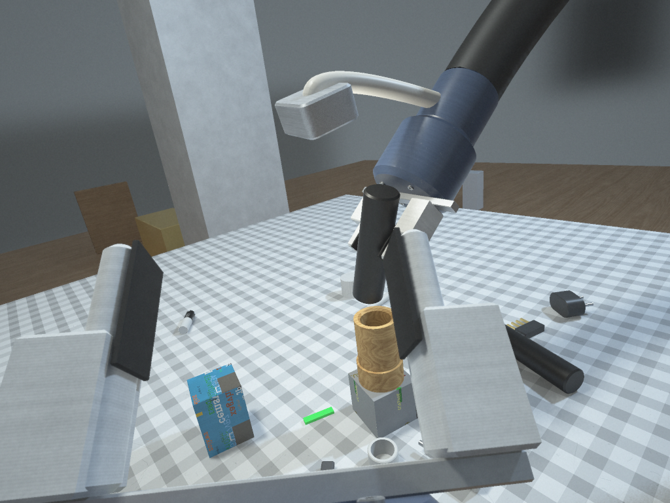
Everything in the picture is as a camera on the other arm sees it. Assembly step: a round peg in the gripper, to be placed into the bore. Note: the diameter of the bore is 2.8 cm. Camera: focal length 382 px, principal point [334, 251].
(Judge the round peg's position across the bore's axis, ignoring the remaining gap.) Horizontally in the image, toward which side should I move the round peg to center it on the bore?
The right.
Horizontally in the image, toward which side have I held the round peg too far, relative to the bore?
The left.
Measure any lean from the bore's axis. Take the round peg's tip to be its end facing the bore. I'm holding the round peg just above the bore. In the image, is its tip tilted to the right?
No
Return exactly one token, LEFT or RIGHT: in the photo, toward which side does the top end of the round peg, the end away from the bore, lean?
RIGHT
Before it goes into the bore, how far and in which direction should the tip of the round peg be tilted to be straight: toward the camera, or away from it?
13.4° toward the camera
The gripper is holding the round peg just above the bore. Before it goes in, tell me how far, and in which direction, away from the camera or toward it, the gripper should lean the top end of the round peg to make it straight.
13.4 degrees, away from the camera
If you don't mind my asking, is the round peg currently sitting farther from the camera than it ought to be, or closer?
farther
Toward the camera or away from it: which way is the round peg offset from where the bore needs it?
Away
